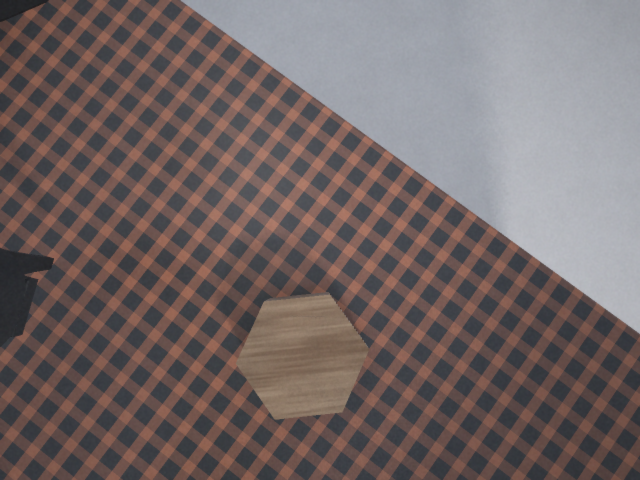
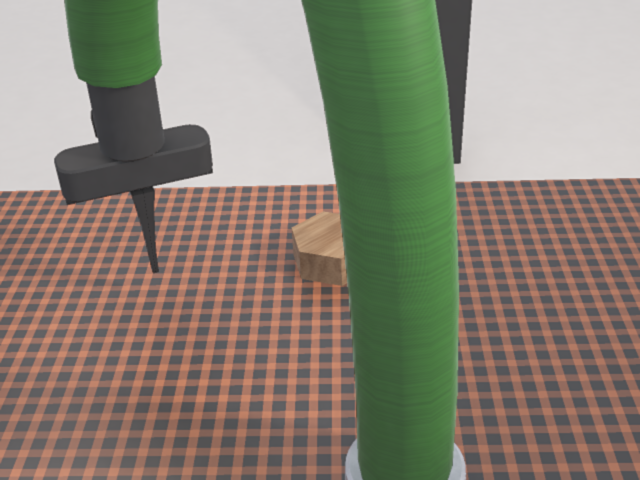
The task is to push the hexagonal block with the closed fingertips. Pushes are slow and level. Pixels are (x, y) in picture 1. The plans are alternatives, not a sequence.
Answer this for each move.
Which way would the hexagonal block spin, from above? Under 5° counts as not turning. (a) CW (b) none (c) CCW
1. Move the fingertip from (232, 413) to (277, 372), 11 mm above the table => b
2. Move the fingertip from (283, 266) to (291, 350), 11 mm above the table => c
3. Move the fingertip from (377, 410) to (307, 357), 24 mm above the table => b
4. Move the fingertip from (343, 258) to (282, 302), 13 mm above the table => c
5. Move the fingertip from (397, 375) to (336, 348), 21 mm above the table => c
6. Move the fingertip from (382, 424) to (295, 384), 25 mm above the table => a
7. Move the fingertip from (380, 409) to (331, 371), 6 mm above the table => b
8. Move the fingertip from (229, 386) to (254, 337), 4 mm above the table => a
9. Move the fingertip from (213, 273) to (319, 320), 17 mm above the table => a
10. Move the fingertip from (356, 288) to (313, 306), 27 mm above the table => c
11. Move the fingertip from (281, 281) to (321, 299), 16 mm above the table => a
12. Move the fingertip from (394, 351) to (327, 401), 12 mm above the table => a
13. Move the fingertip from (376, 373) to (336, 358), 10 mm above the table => b
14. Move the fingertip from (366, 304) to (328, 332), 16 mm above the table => b
